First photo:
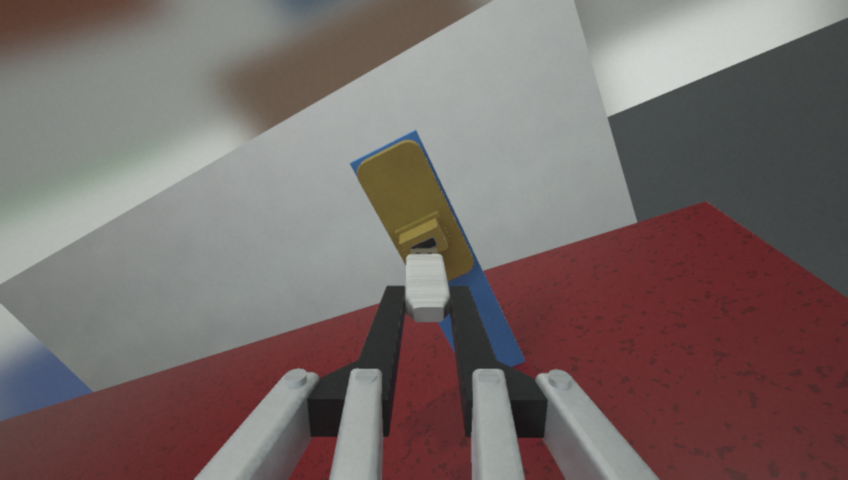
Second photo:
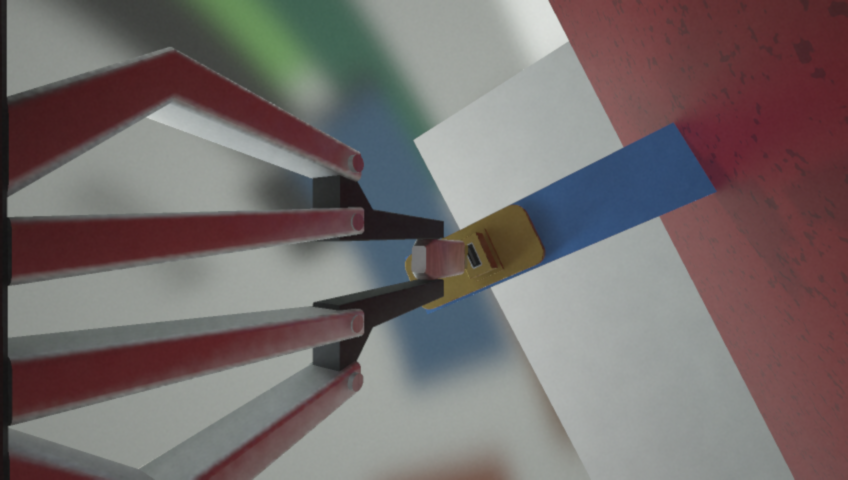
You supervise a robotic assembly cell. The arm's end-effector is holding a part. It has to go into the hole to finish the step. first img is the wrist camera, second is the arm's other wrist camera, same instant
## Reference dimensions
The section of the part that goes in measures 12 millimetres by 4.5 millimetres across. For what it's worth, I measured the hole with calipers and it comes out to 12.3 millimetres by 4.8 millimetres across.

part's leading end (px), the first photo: (423, 252)
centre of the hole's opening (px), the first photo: (424, 246)
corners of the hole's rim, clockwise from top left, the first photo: (410, 247), (433, 237), (437, 245), (415, 255)
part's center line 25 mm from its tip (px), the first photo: (425, 276)
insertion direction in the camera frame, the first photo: [-0.04, -0.34, 0.94]
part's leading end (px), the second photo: (463, 256)
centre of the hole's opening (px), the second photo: (472, 255)
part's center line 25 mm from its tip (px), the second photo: (445, 257)
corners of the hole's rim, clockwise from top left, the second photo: (464, 247), (471, 243), (481, 264), (473, 268)
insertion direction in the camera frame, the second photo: [0.41, 0.04, 0.91]
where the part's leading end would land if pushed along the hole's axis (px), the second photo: (470, 256)
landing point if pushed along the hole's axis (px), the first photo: (422, 243)
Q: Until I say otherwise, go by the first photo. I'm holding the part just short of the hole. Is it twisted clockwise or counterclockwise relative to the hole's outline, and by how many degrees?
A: Clockwise, 26 degrees.
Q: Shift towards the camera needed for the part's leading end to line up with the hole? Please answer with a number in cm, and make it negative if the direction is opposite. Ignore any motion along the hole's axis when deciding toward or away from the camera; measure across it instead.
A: -0.1
